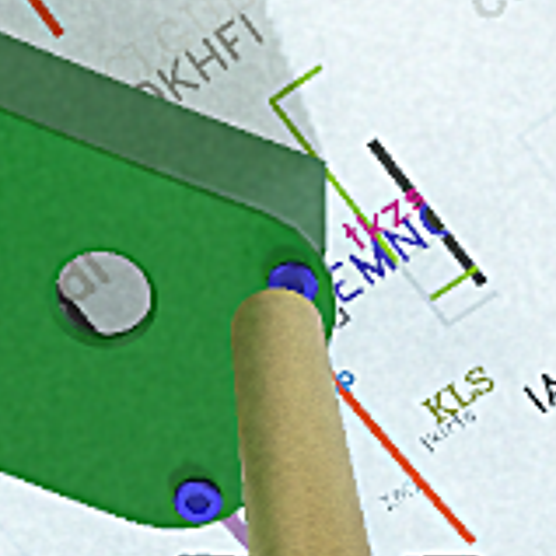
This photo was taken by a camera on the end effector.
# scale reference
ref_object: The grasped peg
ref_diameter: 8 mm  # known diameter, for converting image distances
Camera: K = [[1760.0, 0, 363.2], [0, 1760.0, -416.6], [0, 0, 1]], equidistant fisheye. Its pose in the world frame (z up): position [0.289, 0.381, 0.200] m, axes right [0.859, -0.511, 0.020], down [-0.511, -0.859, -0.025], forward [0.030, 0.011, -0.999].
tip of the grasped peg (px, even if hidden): (276, 325)
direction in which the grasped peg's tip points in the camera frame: [-0.10, 0.02, 0.99]
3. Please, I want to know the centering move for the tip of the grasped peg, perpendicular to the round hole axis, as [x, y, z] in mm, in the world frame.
[-14.5, 7.3, 0.0]
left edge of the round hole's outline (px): (55, 287)
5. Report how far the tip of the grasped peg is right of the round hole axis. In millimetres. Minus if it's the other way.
15.6
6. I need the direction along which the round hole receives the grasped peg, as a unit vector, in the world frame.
[0.00, 0.00, -1.00]
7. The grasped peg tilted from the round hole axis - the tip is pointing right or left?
left
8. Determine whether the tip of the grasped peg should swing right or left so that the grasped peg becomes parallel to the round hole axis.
right
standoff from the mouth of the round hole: 8.6 mm
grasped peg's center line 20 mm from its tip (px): (290, 423)
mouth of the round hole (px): (102, 298)
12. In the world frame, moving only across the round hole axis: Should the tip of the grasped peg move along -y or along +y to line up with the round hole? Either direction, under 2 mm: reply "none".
+y
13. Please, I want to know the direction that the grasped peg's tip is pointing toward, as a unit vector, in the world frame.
[-0.07, 0.04, -1.00]
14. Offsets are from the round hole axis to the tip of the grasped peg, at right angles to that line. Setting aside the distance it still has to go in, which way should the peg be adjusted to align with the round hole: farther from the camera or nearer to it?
Farther
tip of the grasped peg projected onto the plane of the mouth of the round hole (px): (278, 290)
